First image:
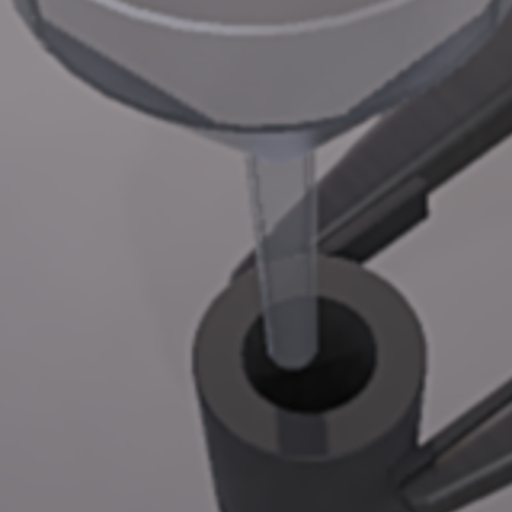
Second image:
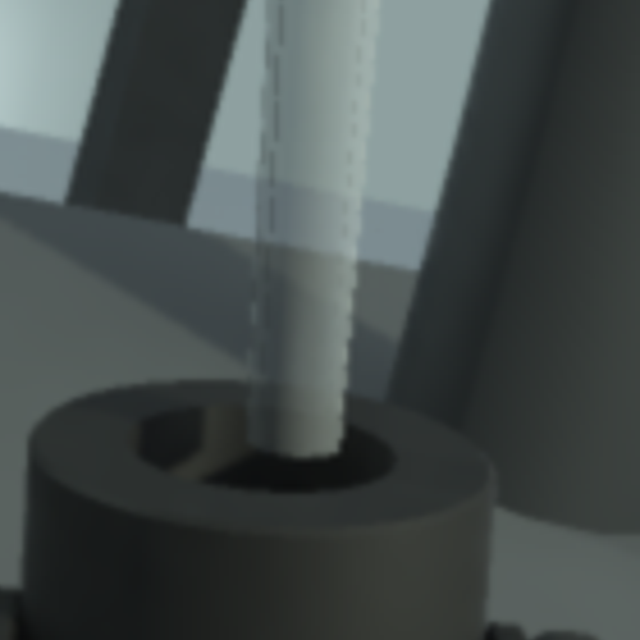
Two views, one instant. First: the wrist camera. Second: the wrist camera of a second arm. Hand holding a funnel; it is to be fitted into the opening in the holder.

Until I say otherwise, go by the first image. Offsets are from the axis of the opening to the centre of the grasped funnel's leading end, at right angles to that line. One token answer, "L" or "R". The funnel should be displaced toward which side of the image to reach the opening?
R

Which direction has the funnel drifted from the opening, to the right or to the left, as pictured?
It has drifted to the left.

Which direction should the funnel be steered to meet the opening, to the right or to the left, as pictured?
It should be steered to the right.

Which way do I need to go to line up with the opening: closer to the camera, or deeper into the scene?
Closer to the camera.
